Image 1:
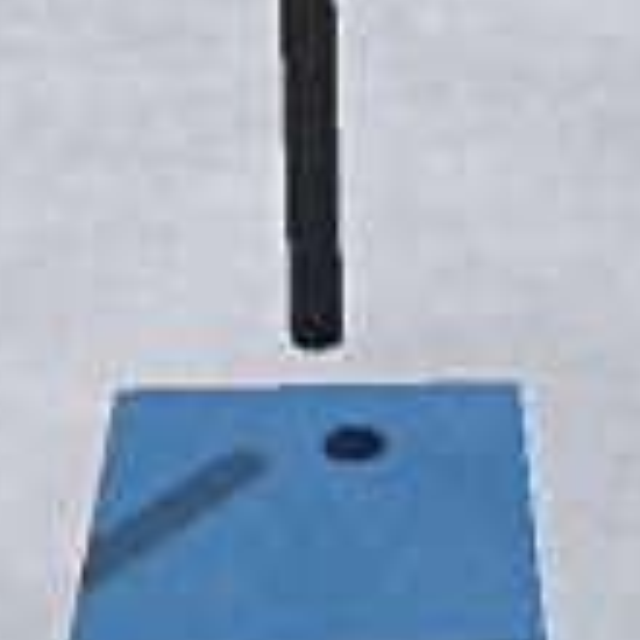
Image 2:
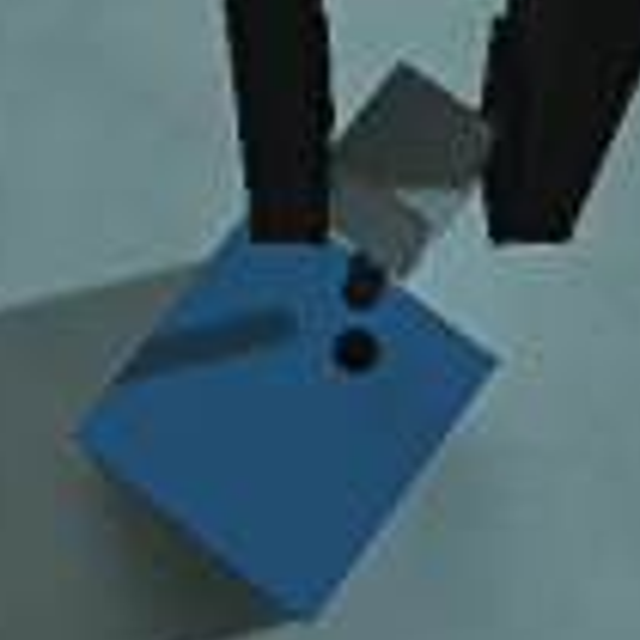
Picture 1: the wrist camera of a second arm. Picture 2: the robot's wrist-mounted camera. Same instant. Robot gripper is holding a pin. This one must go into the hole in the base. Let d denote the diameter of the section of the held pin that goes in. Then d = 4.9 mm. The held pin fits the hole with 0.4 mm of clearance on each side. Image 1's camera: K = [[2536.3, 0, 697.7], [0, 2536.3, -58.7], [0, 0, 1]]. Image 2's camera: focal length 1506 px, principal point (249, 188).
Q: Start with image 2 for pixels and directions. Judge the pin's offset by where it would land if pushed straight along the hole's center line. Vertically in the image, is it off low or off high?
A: High
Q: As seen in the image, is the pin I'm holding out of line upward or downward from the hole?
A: upward
